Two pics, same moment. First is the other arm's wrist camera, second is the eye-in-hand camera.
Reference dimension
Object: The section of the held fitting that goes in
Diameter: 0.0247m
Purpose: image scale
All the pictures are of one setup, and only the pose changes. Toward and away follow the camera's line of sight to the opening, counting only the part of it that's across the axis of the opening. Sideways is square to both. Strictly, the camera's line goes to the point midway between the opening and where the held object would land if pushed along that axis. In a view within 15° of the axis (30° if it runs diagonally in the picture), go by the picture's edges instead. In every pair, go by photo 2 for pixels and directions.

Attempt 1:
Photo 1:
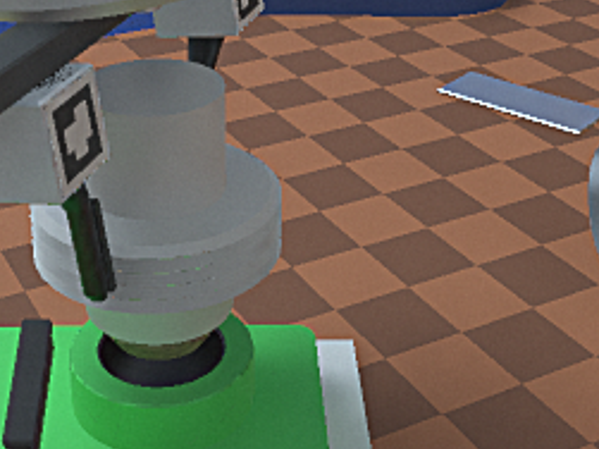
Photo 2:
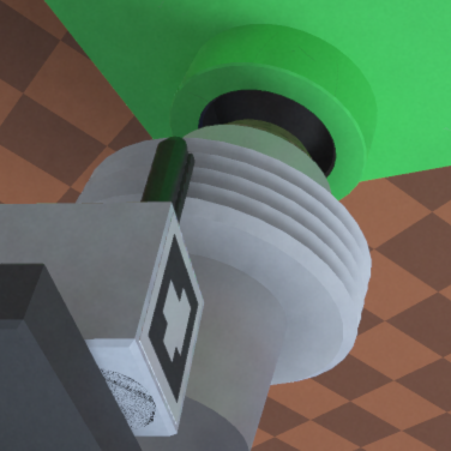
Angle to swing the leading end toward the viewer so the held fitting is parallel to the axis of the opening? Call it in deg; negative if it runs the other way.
0
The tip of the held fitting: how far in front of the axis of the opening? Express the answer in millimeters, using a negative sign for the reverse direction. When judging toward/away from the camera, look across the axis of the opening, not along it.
0.0
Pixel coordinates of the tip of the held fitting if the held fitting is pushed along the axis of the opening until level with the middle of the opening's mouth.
(266, 144)
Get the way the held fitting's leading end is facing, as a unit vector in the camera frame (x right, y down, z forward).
[0.17, -0.70, 0.69]

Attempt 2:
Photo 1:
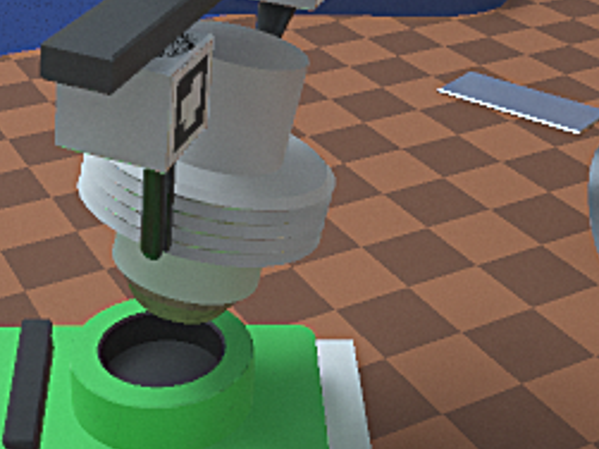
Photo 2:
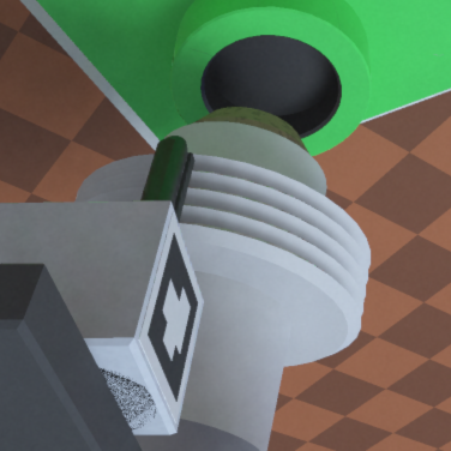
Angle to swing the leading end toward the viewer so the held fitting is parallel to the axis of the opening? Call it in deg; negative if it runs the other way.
-12
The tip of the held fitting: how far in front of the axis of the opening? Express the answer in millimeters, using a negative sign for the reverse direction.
-1.6
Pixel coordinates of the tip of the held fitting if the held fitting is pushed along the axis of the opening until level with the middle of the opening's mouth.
(254, 97)
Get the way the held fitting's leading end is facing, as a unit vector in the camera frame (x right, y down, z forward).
[0.12, -0.81, 0.57]

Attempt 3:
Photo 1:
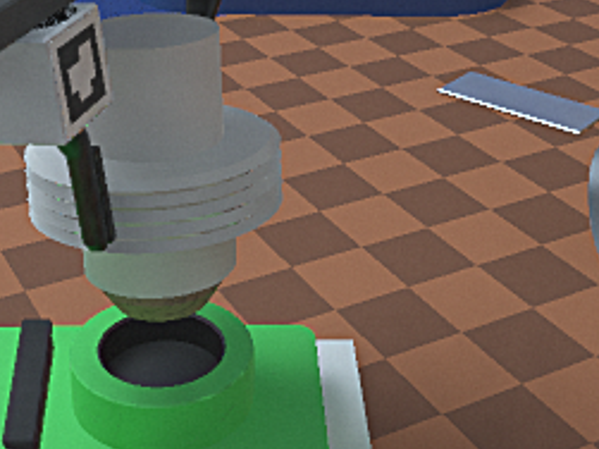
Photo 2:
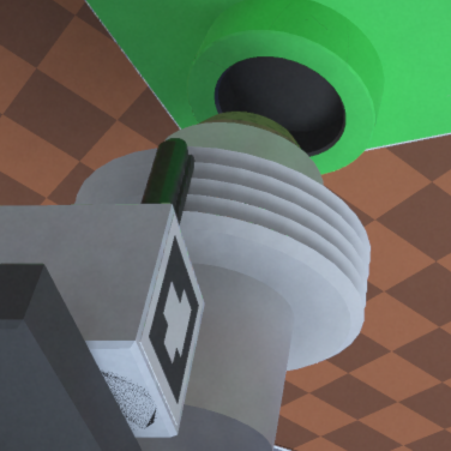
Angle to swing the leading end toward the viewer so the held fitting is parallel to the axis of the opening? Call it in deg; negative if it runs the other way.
-3
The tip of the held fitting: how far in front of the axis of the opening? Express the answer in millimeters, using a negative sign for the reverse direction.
+2.3
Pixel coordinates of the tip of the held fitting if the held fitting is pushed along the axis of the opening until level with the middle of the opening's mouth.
(266, 96)
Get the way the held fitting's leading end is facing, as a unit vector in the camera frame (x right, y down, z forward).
[0.08, -0.77, 0.63]

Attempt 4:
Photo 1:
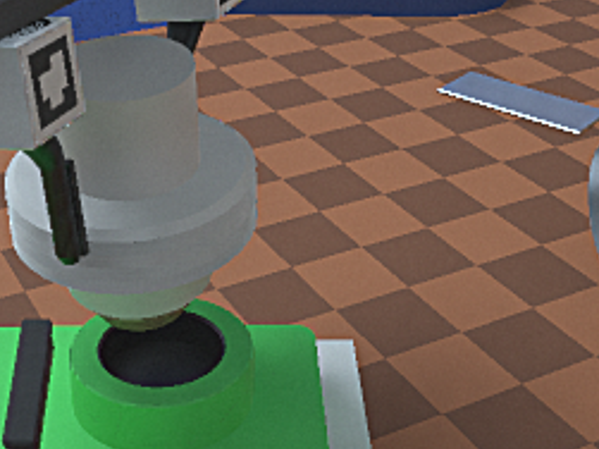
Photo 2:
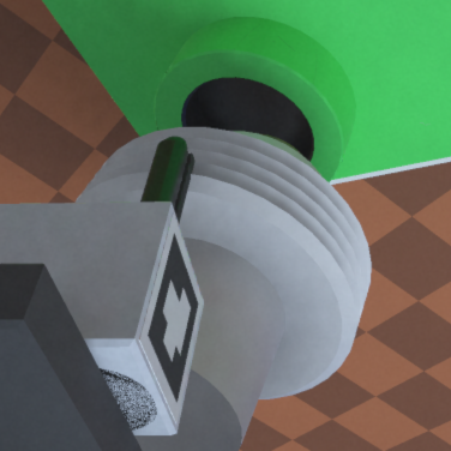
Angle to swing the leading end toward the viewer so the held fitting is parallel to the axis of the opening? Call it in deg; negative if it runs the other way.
+5
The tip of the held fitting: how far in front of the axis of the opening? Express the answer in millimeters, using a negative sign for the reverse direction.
-0.5
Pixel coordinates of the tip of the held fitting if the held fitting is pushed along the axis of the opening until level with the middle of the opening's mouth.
(277, 148)
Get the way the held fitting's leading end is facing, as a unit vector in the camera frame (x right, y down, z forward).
[0.18, -0.58, 0.79]
